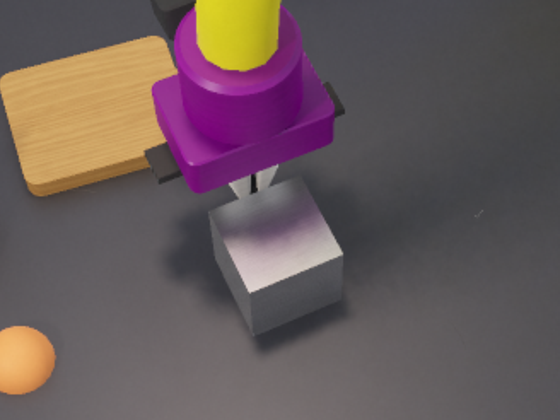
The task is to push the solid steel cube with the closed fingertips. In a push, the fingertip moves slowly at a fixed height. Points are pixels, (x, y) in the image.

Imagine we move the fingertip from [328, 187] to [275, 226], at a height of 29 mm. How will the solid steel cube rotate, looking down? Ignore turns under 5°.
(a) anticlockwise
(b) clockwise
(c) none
a
